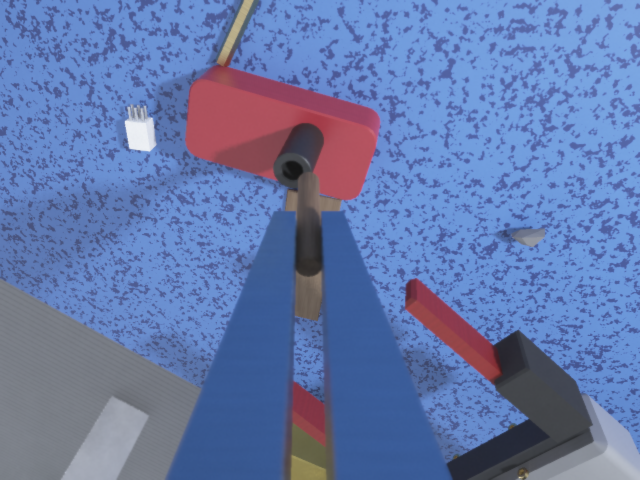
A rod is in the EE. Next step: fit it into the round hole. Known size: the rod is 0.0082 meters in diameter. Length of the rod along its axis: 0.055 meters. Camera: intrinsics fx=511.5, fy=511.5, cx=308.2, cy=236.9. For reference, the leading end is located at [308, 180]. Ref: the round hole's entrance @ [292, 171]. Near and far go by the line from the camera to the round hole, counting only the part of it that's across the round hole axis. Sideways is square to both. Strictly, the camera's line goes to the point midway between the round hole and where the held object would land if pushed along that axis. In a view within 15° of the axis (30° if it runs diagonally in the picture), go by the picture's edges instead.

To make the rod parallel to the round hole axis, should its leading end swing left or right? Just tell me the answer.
Right
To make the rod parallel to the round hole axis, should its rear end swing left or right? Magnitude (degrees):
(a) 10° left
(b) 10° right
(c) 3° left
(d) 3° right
a
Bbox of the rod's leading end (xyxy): [299, 172, 317, 188]
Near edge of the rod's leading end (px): [311, 173]
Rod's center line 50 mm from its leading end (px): [308, 258]
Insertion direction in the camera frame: [0.18, -0.56, 0.81]
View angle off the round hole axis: 30°
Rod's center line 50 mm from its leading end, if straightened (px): [279, 256]
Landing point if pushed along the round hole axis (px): [311, 173]
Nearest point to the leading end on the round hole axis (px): [288, 178]
